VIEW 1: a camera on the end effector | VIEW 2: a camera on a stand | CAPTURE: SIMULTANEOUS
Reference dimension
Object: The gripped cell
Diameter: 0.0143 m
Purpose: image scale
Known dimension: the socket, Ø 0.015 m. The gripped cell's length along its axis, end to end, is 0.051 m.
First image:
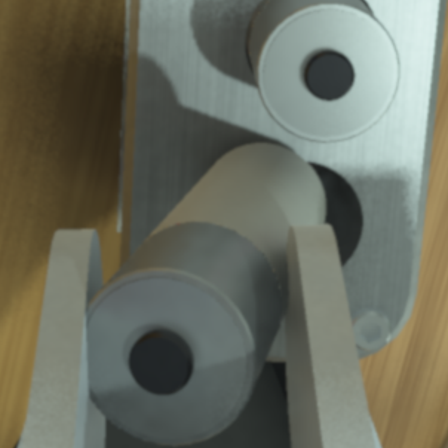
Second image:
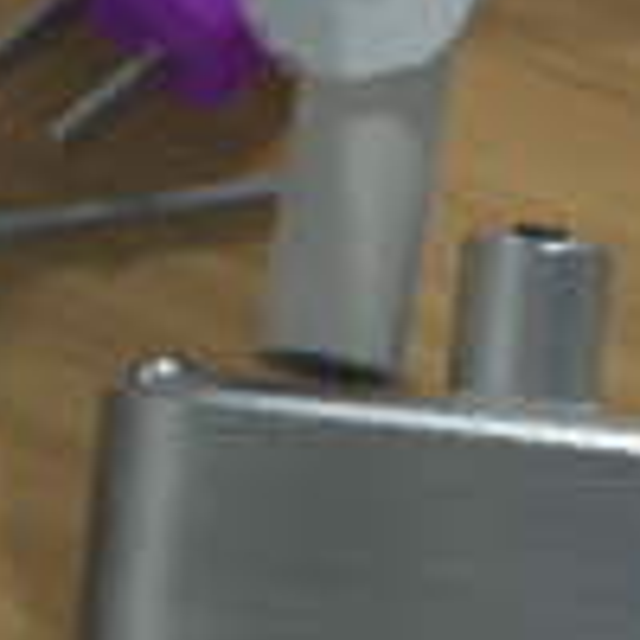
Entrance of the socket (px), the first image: [298, 223]
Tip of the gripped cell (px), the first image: [263, 204]
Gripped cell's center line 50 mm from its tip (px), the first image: [163, 359]
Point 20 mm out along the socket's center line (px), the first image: [315, 287]
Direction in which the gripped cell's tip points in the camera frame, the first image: [0.23, -0.18, 0.96]
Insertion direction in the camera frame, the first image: [0.01, -0.25, 0.97]
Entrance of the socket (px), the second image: [295, 391]
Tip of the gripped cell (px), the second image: [327, 371]
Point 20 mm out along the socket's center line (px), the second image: [318, 175]
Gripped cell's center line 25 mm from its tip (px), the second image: [370, 113]
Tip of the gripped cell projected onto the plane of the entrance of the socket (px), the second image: [324, 392]
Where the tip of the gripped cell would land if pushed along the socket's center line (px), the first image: [262, 198]
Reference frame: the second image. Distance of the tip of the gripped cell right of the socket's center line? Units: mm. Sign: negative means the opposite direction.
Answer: 3
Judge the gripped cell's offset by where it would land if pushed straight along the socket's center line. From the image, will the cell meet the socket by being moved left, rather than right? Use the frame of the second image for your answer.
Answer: Yes
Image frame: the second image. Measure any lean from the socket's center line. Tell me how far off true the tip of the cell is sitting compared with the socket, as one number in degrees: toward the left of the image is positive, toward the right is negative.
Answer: 3°
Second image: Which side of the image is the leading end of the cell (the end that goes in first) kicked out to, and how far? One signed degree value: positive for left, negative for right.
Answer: 3°
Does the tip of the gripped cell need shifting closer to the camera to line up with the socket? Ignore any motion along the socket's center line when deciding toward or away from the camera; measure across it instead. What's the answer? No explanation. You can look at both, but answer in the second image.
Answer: Yes
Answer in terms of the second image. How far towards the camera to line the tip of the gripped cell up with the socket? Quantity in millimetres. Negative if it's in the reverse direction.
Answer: 4
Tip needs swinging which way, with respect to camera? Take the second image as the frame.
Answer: Away from the camera.
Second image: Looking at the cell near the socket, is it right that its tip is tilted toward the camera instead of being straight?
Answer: Yes
